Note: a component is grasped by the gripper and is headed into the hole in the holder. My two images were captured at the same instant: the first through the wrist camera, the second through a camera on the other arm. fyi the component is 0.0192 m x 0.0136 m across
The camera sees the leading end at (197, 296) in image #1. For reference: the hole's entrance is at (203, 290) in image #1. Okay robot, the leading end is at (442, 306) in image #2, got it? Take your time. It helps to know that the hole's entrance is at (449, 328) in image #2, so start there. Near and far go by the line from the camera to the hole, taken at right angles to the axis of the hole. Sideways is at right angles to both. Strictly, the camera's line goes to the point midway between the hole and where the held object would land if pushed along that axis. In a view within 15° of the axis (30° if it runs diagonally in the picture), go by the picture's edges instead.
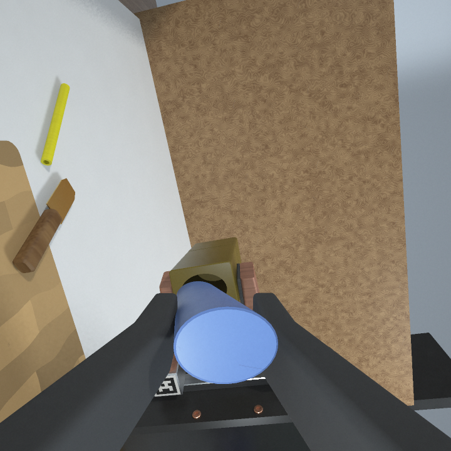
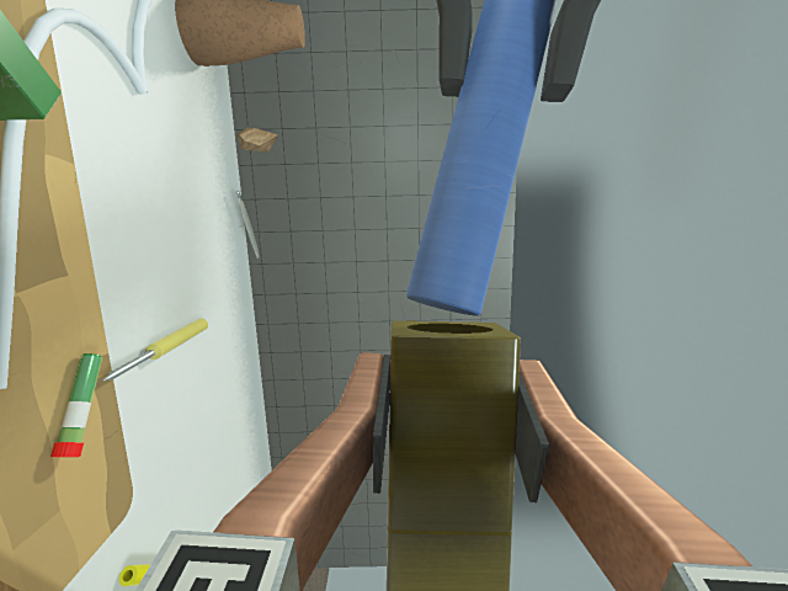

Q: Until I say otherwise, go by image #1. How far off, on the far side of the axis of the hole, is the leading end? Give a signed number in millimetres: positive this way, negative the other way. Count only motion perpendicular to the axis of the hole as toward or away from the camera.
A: 1.7
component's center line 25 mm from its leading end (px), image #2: (466, 212)
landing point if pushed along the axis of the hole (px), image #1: (199, 292)
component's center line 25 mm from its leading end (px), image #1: (201, 302)
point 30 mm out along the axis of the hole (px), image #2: (453, 207)
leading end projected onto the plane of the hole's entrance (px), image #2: (441, 328)

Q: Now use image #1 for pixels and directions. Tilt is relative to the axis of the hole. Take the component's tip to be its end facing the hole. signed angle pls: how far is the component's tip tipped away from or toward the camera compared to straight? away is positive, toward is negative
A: +17°

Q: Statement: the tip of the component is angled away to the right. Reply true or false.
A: false
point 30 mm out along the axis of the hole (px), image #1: (193, 315)

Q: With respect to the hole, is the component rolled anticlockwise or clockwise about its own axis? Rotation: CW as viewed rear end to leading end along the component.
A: clockwise

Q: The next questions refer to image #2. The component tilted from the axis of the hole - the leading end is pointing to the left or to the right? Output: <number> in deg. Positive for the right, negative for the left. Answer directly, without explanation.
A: -12

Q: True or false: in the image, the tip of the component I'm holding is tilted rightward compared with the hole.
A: False
